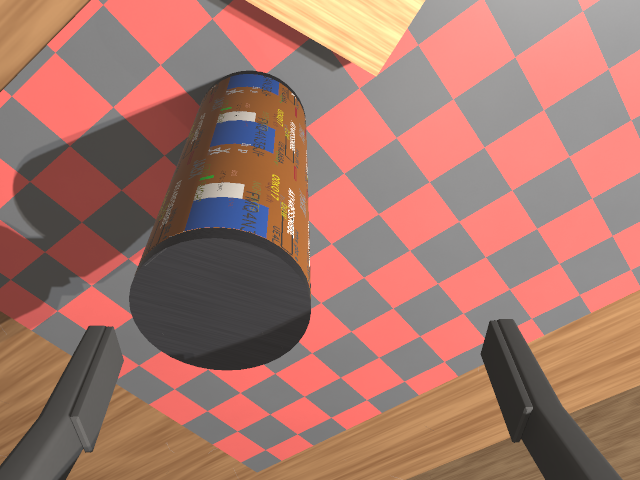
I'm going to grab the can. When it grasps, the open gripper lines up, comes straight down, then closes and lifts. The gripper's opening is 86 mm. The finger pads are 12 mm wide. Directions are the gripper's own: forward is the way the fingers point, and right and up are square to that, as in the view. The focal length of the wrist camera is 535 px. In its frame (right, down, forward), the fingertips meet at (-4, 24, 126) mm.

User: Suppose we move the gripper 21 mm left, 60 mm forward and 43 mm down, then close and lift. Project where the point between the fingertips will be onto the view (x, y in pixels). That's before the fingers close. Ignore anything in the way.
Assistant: (246, 302)

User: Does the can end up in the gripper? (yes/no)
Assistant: no

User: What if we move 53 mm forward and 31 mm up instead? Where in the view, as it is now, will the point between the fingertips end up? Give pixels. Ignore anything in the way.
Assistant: (301, 124)
